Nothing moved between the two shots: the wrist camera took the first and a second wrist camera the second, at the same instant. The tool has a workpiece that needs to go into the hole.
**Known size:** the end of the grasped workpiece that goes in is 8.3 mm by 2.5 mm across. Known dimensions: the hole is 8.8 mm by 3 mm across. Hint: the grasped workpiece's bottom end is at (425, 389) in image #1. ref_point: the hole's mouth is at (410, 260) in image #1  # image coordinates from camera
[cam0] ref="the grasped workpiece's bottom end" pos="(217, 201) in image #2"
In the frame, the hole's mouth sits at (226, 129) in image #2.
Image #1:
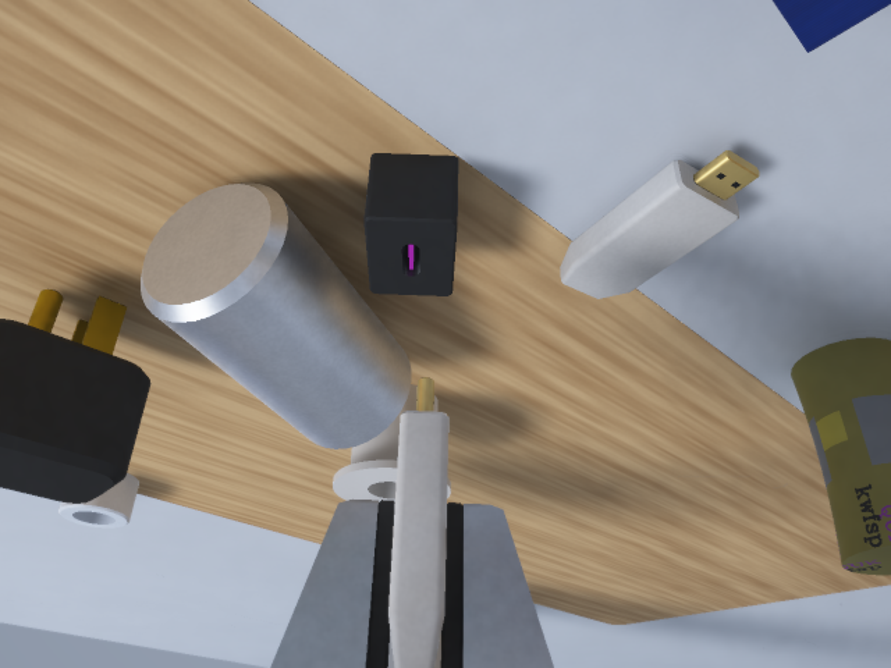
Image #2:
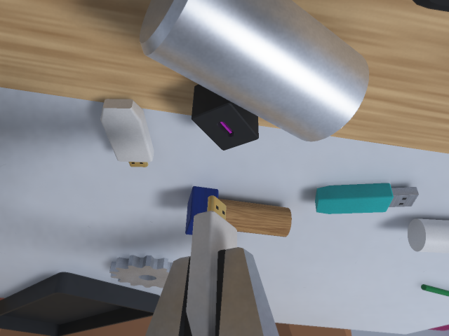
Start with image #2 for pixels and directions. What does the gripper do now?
Move the workpiece 0.20 cm right and 0.32 cm to the near side. Then guide it straight in.
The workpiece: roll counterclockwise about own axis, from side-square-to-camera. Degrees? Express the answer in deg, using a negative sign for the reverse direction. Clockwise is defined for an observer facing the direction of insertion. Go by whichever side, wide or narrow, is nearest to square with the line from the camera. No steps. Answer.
32
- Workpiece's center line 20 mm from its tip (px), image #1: (420, 521)
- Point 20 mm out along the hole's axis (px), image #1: (404, 362)
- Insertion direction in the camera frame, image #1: [0.03, -0.84, 0.54]
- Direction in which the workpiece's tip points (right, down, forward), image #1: [0.03, -0.85, 0.53]
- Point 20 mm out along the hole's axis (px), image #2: (224, 180)
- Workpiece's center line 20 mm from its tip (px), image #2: (214, 265)
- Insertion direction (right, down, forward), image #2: [0.03, -0.84, 0.55]
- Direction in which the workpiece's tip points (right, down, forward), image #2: [0.04, -0.83, 0.55]
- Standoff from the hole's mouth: 2.56 cm
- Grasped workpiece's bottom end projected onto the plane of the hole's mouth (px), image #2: (219, 135)
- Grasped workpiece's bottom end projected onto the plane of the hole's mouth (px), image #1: (431, 255)
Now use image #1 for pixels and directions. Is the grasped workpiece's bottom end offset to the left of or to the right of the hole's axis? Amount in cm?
0.34 cm right
